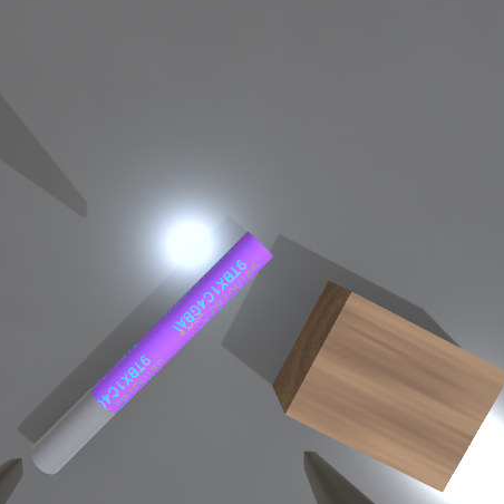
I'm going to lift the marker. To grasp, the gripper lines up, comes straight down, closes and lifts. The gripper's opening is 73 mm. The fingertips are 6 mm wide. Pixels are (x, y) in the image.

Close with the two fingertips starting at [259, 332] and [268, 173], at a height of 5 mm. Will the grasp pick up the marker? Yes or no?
No
